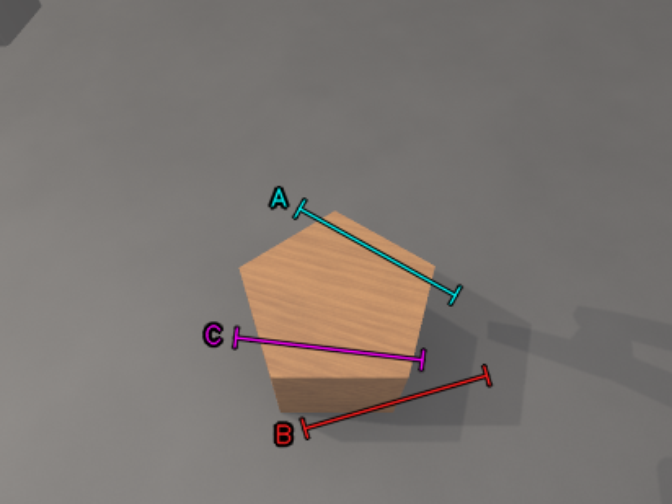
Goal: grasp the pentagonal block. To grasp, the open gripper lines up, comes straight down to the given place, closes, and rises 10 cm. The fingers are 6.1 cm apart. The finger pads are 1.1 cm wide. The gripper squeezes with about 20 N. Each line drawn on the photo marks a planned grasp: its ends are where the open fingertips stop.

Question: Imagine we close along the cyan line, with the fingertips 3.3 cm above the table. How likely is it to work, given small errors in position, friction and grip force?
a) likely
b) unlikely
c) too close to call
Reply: a
